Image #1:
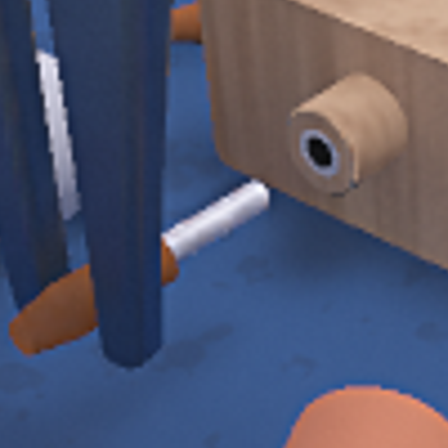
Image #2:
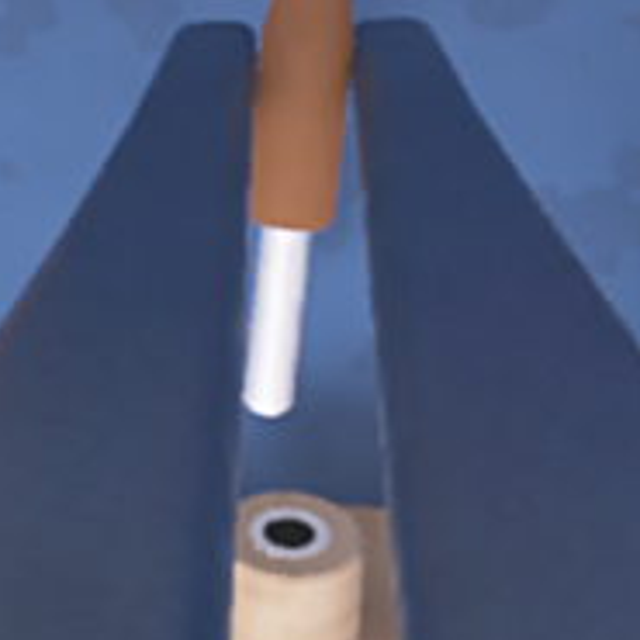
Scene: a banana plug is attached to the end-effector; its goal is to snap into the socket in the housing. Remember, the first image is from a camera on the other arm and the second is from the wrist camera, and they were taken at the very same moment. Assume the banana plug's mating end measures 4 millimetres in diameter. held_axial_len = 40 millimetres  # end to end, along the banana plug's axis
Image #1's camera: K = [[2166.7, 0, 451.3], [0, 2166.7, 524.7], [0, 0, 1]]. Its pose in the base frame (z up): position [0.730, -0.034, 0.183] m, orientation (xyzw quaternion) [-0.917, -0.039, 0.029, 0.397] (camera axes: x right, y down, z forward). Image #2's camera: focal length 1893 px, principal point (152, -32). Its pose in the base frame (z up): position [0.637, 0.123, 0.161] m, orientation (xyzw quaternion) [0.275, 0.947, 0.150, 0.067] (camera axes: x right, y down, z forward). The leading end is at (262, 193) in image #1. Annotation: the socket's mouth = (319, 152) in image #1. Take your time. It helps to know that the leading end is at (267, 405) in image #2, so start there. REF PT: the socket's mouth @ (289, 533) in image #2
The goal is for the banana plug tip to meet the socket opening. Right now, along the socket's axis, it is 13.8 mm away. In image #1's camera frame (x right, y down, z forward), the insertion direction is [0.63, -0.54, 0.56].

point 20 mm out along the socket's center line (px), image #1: (216, 221)
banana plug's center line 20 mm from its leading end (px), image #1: (146, 263)
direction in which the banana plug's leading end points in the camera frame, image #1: [0.68, -0.51, 0.53]
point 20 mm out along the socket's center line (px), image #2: (299, 329)
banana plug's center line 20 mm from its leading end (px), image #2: (290, 189)
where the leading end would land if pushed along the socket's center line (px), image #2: (261, 545)
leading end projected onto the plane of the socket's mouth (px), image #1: (332, 146)

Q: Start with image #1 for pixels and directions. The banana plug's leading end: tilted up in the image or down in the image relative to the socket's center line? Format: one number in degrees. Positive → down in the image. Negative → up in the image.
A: 2

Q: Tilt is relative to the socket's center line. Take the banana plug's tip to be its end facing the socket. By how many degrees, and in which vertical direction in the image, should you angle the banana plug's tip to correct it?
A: 2° up

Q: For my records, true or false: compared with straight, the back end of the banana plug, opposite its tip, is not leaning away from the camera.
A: False

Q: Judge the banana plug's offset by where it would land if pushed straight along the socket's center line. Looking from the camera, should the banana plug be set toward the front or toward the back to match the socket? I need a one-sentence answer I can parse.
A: It should be set toward the back.

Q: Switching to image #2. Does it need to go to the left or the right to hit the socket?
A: right

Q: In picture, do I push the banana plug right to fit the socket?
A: Yes
